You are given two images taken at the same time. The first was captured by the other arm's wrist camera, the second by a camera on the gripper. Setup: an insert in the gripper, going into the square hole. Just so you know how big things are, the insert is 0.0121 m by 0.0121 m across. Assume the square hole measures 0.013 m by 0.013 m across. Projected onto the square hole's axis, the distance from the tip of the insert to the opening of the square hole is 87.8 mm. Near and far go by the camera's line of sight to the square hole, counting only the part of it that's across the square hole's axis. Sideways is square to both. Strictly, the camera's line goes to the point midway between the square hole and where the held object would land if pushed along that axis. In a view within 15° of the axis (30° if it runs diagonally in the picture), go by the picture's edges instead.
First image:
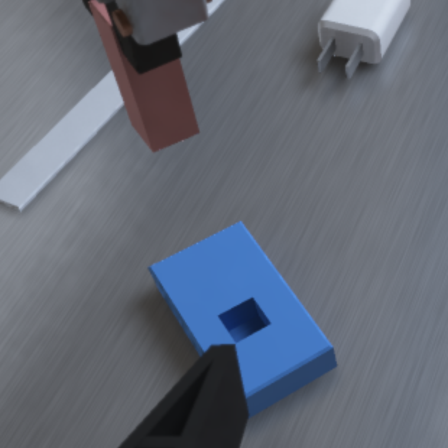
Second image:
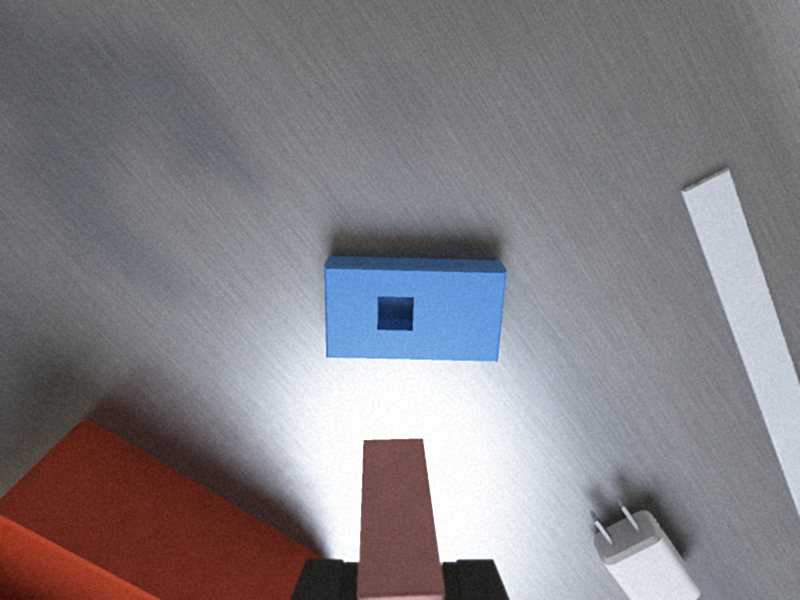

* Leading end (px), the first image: (166, 130)
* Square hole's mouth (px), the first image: (244, 319)
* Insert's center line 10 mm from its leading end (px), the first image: (155, 97)
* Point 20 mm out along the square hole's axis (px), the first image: (232, 285)
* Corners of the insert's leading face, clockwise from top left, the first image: (134, 126), (177, 109), (198, 133), (154, 152)
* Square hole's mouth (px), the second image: (395, 313)
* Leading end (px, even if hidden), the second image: (393, 461)
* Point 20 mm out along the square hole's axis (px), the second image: (394, 336)
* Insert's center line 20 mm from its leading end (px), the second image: (397, 541)
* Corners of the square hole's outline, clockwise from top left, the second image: (377, 296), (414, 297), (412, 330), (377, 330)
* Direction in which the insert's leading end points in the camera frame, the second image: [-0.04, -0.39, 0.92]
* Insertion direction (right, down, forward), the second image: [0.00, -0.34, 0.94]
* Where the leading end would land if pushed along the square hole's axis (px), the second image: (396, 307)
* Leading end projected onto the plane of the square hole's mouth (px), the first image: (237, 322)
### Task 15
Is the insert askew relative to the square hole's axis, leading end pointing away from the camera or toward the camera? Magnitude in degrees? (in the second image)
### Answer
Toward, 3°
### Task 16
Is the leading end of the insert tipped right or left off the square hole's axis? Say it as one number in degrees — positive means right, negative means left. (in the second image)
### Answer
-3
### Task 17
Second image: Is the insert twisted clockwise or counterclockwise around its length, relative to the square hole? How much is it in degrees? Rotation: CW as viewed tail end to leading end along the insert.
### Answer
Counterclockwise, 1°
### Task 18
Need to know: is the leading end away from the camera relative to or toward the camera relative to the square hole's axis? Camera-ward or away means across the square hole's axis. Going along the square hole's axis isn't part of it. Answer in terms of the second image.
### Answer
Toward
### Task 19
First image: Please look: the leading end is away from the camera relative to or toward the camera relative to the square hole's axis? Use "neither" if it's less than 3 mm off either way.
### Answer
neither
